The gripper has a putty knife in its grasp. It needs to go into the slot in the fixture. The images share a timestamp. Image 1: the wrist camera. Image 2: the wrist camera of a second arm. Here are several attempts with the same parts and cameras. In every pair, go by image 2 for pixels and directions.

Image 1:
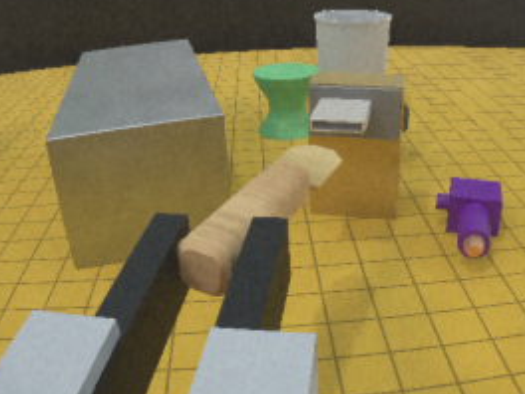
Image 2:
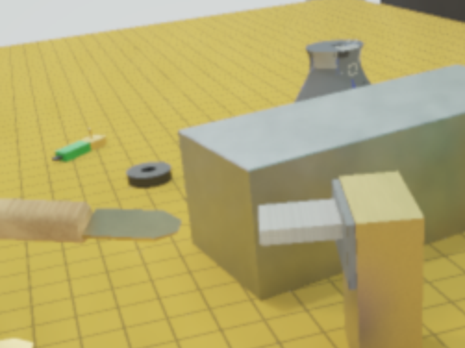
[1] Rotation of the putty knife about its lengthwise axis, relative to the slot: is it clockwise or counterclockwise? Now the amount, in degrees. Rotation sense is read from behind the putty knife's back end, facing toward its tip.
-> clockwise, 10°
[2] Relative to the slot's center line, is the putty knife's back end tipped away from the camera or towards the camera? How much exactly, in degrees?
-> away, 5°
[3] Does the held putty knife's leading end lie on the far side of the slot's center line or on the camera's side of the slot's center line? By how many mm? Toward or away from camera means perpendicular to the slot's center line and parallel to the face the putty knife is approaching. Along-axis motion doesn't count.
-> 0 mm
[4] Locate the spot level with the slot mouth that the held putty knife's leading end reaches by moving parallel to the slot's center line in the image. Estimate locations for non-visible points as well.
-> (258, 219)

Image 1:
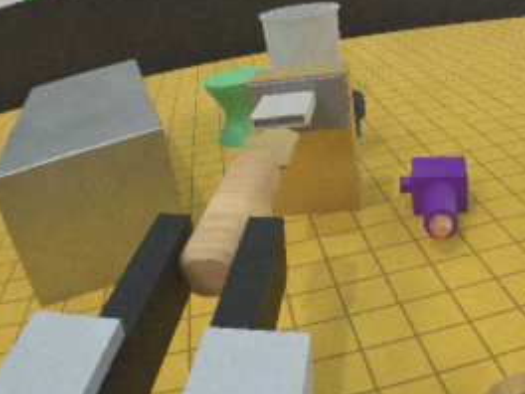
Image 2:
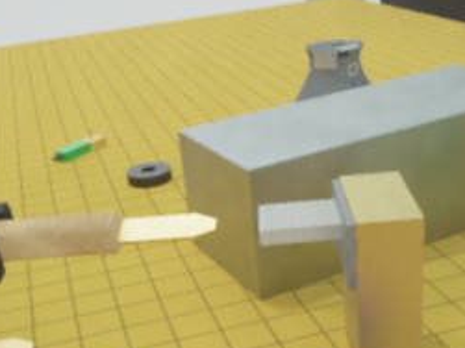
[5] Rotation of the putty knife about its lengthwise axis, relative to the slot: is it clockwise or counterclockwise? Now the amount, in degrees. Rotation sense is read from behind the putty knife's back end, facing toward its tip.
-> clockwise, 1°
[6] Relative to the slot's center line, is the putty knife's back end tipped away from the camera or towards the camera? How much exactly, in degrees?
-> 0°
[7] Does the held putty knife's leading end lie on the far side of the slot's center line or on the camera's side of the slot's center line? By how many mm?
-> camera's side, 3 mm
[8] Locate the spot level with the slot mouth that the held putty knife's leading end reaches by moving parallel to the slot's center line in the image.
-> (258, 221)
